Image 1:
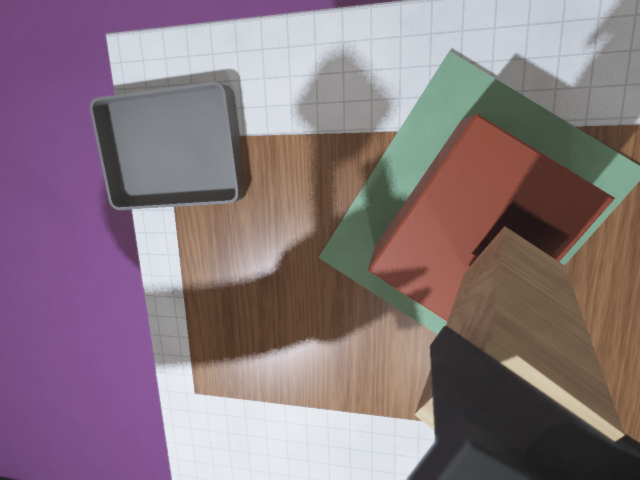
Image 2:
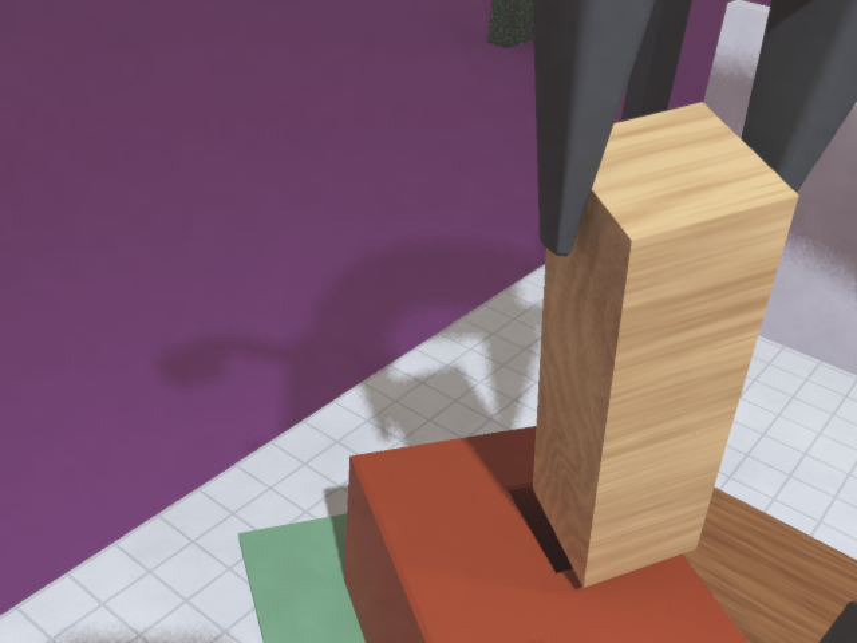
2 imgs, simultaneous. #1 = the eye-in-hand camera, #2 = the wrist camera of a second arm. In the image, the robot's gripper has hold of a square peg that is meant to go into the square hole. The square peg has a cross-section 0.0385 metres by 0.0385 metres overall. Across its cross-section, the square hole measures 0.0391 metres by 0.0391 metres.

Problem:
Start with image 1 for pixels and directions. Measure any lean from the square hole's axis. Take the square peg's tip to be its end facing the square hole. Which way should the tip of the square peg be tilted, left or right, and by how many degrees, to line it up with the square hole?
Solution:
Left, 14 degrees
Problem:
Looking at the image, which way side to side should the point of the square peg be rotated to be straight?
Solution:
Left
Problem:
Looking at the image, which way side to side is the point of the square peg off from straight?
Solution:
Right
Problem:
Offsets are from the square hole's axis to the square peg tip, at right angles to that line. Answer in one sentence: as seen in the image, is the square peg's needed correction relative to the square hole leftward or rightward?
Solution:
Its needed correction is rightward.
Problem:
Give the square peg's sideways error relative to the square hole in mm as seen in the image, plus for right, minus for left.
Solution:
-6.8 mm
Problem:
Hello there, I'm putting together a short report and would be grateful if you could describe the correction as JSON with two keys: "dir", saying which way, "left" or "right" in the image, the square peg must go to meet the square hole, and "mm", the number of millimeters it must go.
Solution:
{"dir": "right", "mm": 6.8}
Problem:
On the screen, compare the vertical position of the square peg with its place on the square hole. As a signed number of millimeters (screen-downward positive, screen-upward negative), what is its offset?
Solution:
+12.5 mm
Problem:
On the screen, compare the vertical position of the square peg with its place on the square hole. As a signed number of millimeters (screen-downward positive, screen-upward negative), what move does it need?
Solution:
-12.5 mm
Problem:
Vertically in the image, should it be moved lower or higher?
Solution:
Higher
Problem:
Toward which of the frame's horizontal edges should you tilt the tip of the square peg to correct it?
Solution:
Toward the bottom edge
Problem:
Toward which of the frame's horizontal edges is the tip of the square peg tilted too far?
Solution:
Toward the top edge
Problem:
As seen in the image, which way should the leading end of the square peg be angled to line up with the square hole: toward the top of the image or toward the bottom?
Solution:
bottom
